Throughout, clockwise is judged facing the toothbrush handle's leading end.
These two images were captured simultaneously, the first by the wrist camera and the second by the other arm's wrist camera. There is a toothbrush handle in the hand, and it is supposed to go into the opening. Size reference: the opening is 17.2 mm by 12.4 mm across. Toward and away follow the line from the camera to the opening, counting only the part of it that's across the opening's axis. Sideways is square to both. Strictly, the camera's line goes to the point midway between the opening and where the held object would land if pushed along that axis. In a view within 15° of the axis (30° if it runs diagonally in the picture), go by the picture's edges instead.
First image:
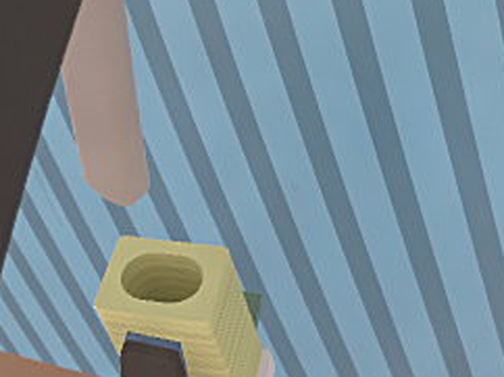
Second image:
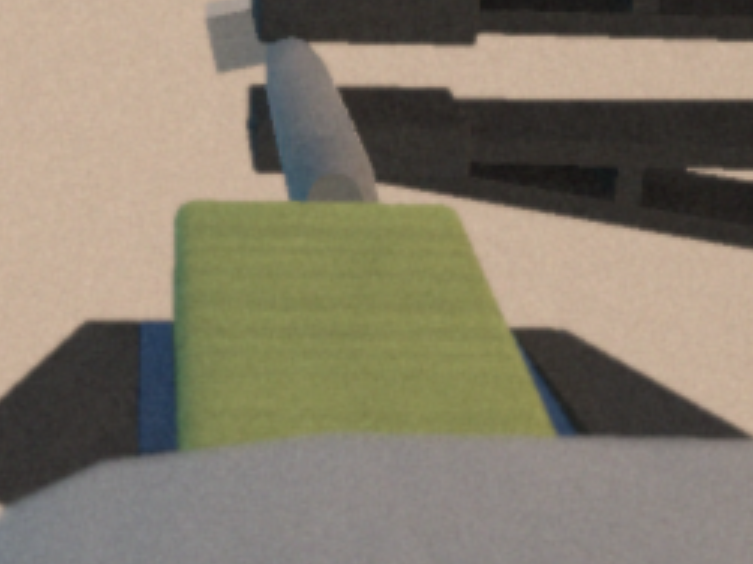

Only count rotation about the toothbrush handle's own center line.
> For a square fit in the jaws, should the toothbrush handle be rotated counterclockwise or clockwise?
Clockwise
